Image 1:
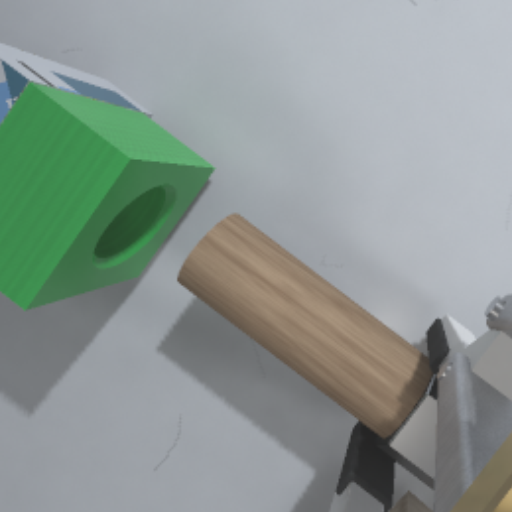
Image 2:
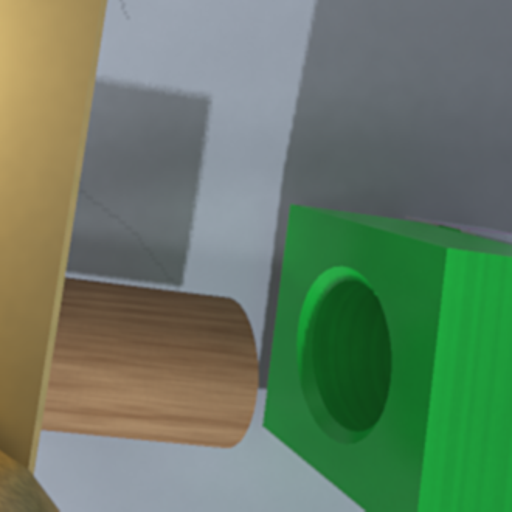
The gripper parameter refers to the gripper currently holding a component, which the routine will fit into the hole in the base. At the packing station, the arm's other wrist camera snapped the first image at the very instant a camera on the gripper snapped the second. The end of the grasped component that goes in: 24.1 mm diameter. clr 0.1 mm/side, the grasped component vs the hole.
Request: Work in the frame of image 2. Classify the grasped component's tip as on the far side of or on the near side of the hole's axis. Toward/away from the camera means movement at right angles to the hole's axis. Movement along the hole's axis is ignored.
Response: Far side

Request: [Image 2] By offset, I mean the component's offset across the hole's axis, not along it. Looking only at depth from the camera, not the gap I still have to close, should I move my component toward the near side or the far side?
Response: Toward the near side.

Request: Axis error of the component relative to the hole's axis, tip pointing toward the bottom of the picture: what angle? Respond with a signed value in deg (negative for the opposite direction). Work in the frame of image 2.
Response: 0.0

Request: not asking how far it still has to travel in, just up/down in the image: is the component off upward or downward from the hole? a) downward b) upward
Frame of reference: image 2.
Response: a

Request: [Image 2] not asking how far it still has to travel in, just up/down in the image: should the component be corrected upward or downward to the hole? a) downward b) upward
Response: b
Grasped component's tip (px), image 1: (209, 248)
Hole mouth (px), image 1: (137, 226)
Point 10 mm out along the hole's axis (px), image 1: (166, 248)
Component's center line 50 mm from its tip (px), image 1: (355, 358)
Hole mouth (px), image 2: (340, 352)
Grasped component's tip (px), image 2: (224, 370)
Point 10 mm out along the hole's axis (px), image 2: (285, 345)
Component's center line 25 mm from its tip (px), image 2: (82, 354)
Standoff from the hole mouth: 18.3 mm
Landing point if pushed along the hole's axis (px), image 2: (324, 381)
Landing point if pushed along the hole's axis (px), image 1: (157, 208)

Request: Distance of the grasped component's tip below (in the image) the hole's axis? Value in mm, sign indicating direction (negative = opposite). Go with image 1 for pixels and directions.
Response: -6.9

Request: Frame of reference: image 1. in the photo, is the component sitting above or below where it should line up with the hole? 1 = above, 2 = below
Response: 1
